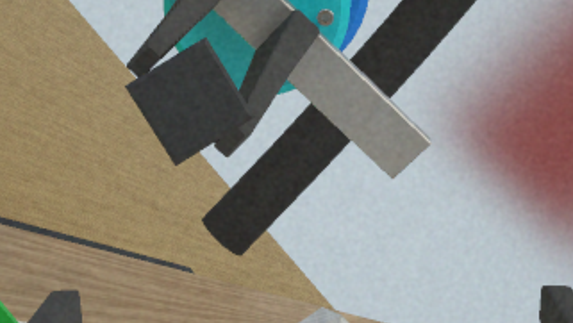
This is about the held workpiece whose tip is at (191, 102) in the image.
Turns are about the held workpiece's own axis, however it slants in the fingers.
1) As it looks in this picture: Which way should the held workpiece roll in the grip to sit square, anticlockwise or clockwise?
Anticlockwise
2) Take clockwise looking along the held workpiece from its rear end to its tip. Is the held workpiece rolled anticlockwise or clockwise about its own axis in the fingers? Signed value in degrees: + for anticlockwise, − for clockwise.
+16
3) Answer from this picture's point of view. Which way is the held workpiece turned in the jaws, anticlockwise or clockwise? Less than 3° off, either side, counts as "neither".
Clockwise
